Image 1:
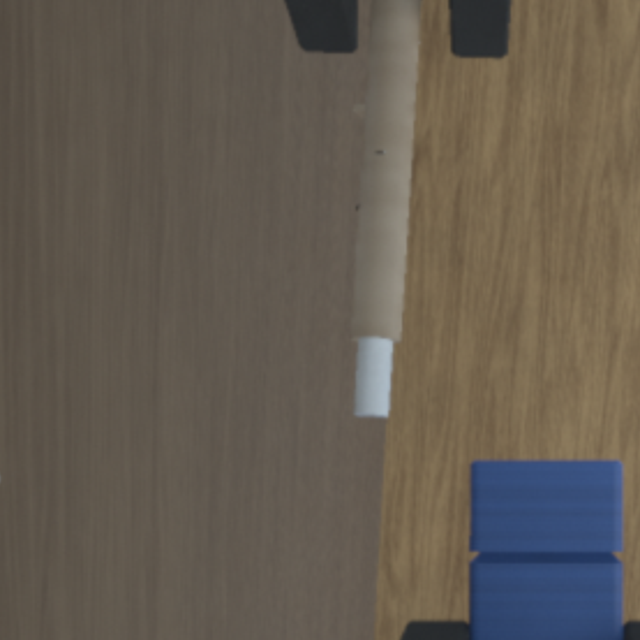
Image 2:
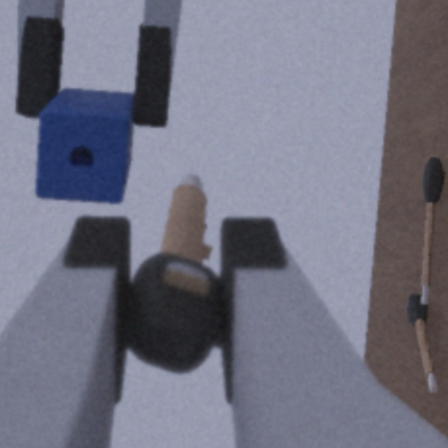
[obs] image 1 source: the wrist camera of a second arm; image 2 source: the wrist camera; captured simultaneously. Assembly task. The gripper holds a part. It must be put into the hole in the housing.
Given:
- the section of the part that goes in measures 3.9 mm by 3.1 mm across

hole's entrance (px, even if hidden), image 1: (546, 463)
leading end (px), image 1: (371, 415)
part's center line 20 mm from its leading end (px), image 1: (381, 240)
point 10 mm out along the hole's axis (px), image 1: (546, 373)
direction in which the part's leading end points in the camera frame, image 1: [-0.05, 1.00, -0.05]
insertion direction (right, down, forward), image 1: [0.00, 1.00, -0.04]
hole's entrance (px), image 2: (81, 158)
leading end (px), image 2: (191, 184)
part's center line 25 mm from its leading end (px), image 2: (185, 224)
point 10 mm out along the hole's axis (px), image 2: (76, 170)
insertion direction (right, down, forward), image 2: [-0.03, -0.15, 0.99]
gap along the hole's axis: 5.5 mm
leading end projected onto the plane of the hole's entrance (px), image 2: (190, 177)
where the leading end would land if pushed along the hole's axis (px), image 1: (370, 464)

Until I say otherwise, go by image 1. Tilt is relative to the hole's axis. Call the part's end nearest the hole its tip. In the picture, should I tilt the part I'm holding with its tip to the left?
No

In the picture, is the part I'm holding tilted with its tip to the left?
Yes

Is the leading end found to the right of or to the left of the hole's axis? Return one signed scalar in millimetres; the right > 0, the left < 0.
-19.6

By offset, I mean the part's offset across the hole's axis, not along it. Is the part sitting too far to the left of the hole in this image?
Yes

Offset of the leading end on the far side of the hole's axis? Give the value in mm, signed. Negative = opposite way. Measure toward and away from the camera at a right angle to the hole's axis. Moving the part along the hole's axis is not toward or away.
3.7

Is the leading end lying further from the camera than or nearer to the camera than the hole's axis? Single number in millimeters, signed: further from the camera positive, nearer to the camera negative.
3.7
